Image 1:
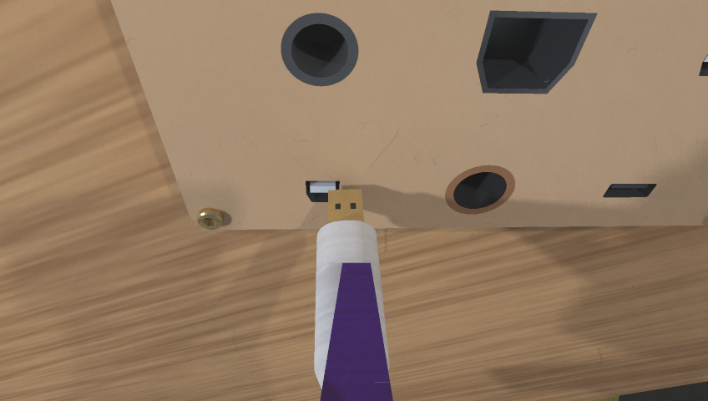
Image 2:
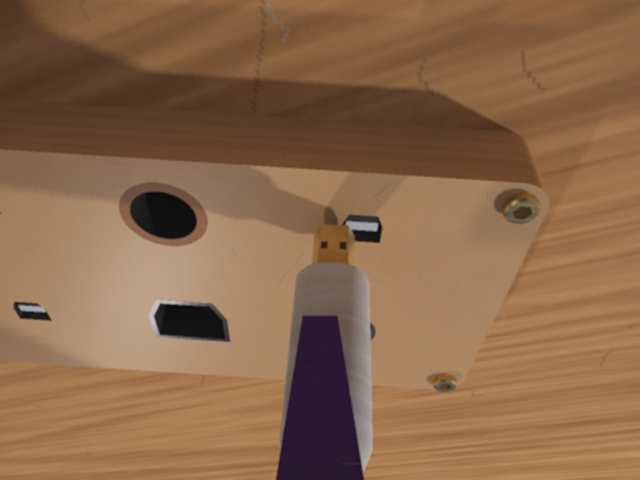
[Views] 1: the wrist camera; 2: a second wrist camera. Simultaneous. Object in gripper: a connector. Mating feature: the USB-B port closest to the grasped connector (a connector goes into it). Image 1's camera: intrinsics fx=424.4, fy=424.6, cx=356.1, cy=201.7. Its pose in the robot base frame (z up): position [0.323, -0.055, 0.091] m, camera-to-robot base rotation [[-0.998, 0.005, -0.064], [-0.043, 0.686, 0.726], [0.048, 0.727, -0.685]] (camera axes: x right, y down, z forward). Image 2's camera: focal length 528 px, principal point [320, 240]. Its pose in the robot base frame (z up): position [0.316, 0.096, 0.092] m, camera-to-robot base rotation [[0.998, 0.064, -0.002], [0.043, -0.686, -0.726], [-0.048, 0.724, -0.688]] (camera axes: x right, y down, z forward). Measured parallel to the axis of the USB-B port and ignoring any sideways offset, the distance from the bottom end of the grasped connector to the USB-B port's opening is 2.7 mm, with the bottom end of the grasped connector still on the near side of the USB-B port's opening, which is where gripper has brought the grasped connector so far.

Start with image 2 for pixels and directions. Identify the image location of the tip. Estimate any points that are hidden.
[334, 236]
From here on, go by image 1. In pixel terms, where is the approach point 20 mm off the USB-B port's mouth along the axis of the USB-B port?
[322, 256]
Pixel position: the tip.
[345, 199]
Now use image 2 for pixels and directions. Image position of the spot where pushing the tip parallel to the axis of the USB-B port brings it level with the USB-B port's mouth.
[334, 227]
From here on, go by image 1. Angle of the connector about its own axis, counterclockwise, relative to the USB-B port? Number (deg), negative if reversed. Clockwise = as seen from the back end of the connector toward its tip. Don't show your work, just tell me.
2
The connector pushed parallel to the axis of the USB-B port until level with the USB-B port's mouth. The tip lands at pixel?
[344, 191]
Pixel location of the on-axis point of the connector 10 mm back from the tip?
[346, 230]
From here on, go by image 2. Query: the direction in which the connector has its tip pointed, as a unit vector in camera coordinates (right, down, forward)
[0.05, -0.72, 0.69]
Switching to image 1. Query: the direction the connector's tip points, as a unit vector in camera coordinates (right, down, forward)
[-0.05, -0.73, 0.68]
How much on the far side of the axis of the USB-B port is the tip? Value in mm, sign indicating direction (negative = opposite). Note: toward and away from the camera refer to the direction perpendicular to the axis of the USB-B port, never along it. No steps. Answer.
0
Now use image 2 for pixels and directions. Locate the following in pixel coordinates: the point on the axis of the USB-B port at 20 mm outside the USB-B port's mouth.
[362, 309]
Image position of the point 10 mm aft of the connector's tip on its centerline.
[332, 275]
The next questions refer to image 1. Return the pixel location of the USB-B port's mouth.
[322, 191]
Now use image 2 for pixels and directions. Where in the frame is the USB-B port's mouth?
[361, 229]
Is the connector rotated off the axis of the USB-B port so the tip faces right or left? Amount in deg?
0 deg
